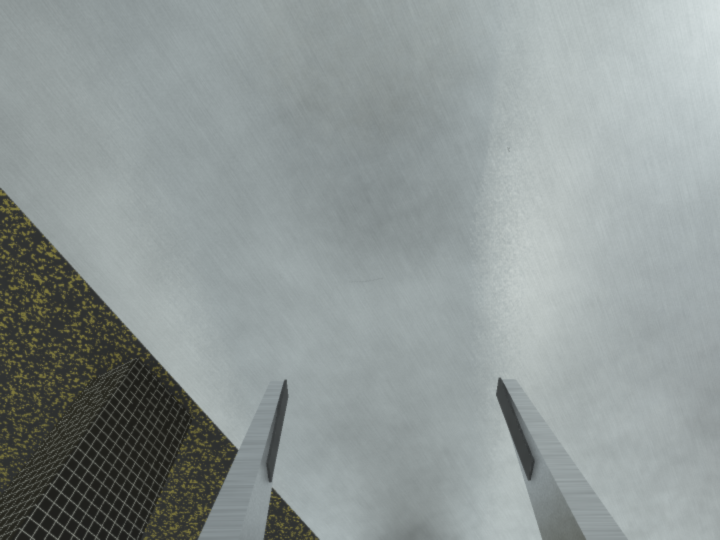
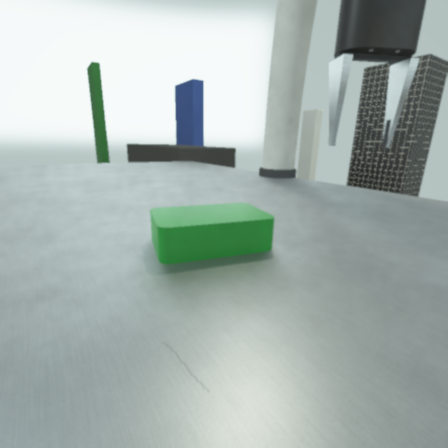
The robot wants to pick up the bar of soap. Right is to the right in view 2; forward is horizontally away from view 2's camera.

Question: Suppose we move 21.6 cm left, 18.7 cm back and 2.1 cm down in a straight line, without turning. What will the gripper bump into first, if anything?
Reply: Nothing
